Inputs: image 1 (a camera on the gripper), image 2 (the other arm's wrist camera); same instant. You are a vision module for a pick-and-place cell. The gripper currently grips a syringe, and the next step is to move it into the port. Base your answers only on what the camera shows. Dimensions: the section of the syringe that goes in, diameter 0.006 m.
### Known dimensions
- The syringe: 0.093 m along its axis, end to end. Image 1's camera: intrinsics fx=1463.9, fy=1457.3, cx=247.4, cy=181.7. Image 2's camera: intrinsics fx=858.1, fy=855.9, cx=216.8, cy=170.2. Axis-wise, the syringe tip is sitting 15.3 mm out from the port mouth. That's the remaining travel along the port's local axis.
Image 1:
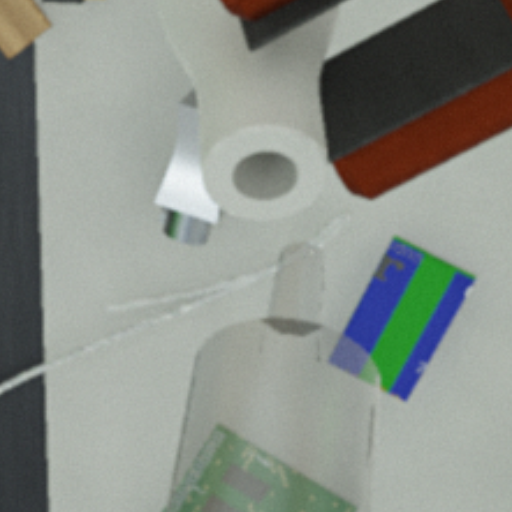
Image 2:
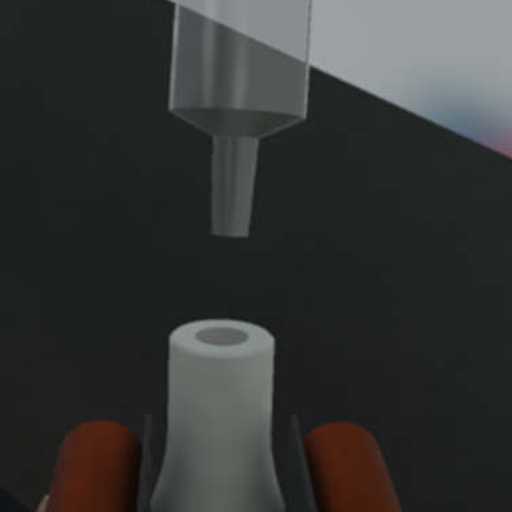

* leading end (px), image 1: (302, 257)
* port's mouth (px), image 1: (265, 176)
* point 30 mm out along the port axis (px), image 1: (283, 380)
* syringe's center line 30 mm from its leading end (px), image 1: (269, 502)
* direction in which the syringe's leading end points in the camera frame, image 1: [0.12, -0.70, 0.71]
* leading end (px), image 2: (229, 235)
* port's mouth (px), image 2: (221, 336)
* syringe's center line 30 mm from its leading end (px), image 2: (243, 9)
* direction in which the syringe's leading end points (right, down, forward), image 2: [-0.06, 1.00, -0.02]
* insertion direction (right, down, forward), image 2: [-0.02, 0.99, 0.15]
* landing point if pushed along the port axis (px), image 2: (226, 345)
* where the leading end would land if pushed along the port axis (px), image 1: (292, 161)
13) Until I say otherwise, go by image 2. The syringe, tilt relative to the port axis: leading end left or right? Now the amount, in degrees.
left, 2.1°
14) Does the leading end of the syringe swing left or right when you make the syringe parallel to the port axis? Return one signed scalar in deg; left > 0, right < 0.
-2.1
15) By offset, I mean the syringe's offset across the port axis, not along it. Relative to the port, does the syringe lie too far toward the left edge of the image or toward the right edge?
It lies too far toward the right edge.
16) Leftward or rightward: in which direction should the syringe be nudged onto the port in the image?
Leftward
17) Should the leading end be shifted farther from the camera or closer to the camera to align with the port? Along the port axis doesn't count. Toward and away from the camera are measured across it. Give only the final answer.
farther
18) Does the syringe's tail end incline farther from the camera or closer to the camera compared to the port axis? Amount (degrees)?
farther, 10.1°
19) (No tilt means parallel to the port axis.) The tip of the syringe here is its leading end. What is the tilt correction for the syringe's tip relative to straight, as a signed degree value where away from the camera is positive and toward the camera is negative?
+10.1°
